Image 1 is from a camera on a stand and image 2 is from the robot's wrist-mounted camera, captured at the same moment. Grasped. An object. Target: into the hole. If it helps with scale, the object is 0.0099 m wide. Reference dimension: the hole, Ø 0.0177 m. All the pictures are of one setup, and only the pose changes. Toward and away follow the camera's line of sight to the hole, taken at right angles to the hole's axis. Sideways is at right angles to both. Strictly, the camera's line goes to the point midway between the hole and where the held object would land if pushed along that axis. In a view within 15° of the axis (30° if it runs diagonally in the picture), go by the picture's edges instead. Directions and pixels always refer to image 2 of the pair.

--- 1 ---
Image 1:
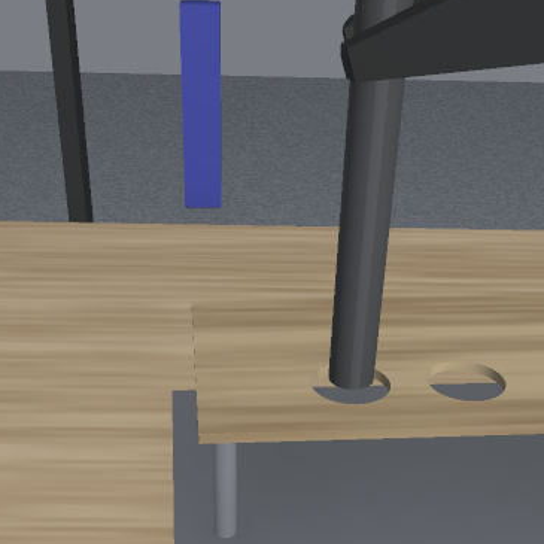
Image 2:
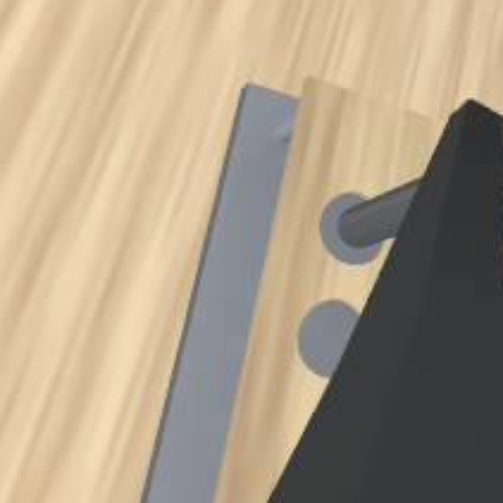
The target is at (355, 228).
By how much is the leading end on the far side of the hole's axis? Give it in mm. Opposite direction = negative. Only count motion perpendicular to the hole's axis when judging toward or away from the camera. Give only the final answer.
0.0

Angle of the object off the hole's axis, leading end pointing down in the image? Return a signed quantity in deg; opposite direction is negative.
0

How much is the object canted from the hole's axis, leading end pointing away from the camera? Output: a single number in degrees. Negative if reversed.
0

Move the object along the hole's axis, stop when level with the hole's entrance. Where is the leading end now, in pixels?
(355, 228)

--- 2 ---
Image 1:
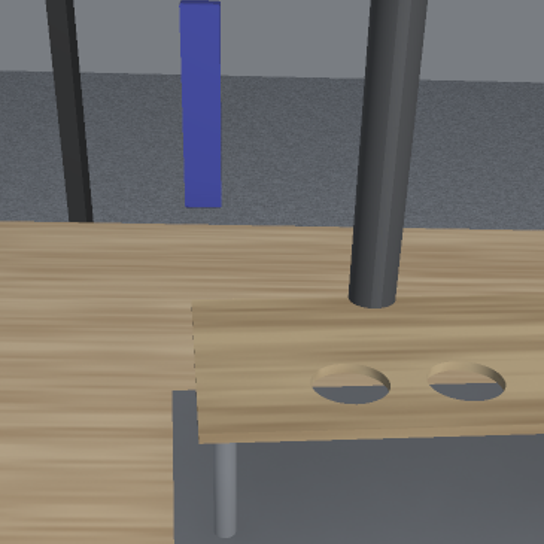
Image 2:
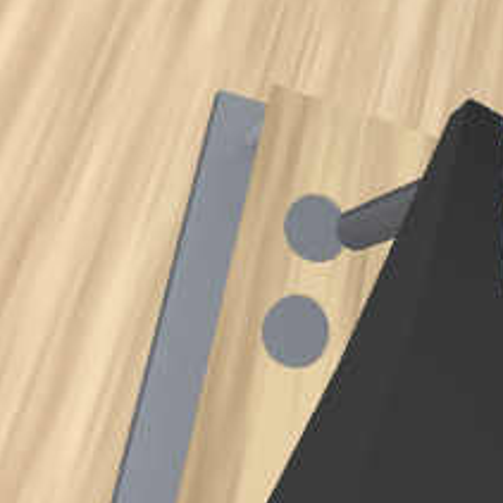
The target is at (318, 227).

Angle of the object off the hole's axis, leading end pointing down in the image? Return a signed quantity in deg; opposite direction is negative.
0

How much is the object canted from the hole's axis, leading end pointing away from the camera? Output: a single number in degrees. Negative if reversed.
0

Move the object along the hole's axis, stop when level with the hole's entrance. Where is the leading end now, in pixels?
(324, 242)

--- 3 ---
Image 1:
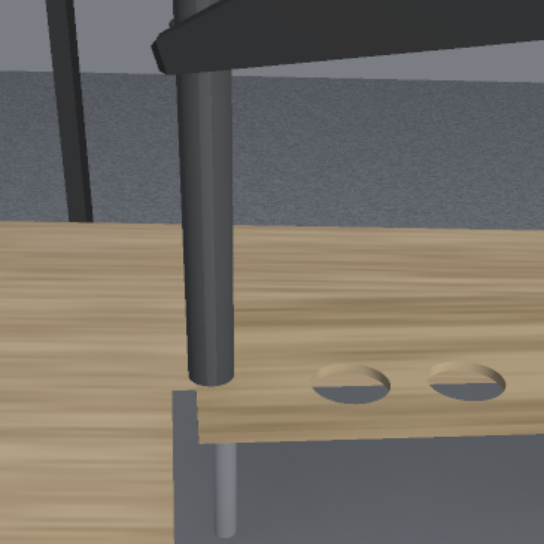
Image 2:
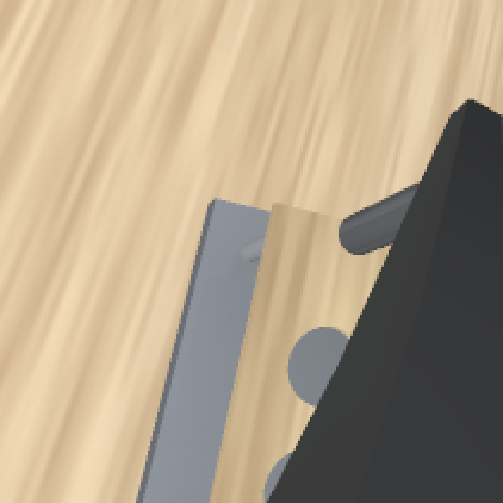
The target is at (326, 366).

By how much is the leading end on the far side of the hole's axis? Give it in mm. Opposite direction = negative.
14.1

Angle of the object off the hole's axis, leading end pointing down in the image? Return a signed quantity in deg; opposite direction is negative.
1

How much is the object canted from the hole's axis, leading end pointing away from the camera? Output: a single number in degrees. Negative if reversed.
0

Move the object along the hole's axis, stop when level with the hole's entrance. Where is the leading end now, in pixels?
(354, 236)

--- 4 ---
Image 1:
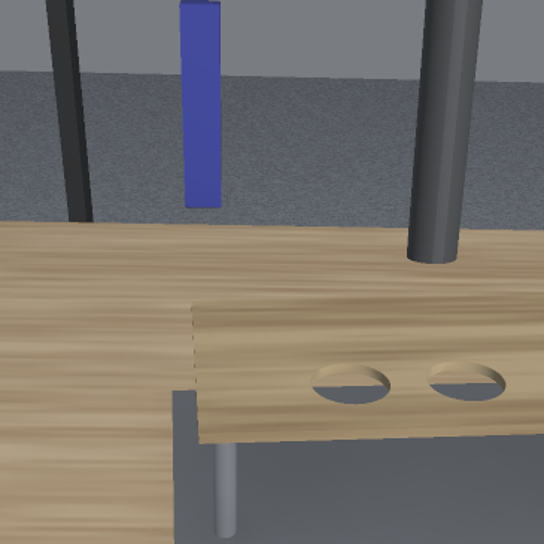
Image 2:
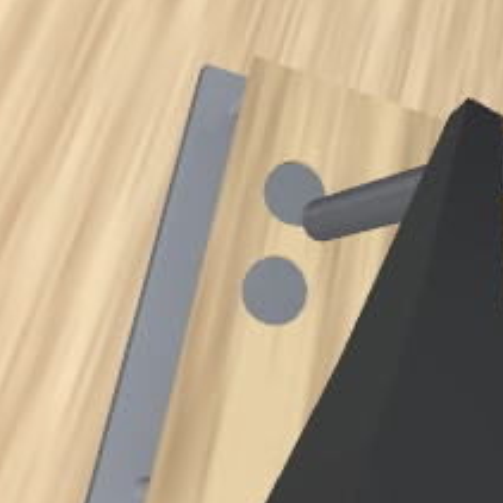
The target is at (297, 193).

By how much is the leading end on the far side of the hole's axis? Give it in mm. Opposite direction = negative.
-10.9

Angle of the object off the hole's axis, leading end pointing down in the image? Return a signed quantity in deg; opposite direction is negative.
-5

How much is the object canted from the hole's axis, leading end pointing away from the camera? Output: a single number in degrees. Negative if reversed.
-6

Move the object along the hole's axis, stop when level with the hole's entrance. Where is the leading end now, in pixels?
(275, 240)

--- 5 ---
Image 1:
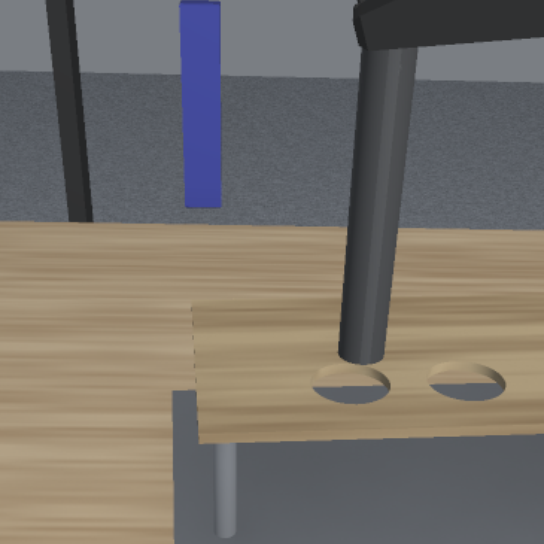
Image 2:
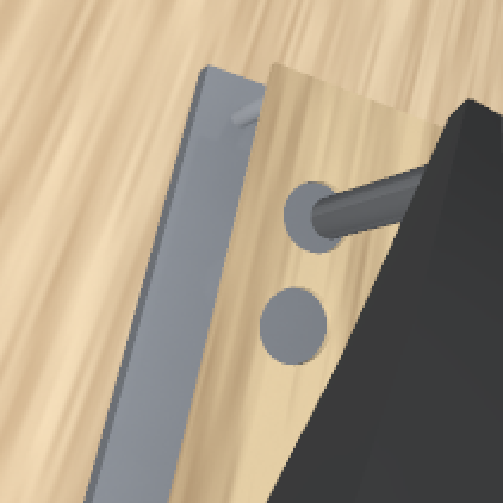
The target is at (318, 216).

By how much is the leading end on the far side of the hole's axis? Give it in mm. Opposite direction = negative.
-1.3

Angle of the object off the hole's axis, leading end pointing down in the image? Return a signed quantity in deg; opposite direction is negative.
0

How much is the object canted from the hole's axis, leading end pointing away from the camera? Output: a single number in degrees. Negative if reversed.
0

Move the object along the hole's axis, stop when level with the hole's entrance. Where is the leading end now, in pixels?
(314, 222)

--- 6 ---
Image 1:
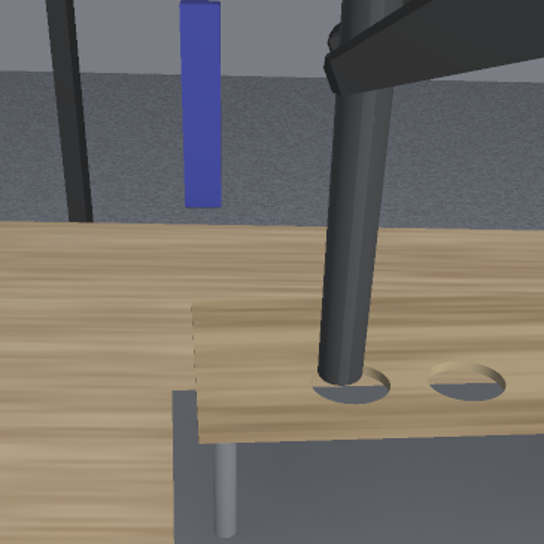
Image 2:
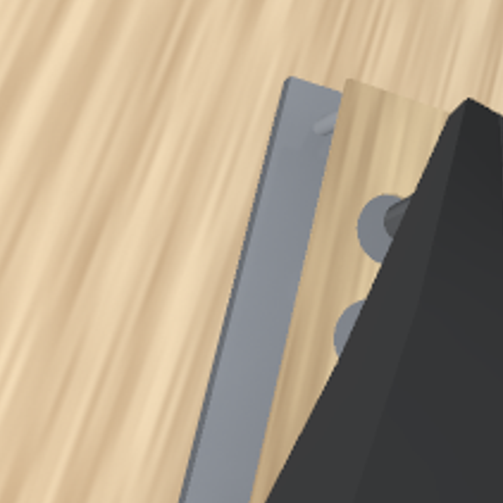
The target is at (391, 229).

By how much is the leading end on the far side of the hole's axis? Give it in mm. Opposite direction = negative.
2.8

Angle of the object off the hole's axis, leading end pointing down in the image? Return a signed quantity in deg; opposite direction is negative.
5

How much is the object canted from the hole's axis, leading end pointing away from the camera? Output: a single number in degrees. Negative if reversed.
7

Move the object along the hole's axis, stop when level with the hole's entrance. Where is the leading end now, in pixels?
(400, 222)
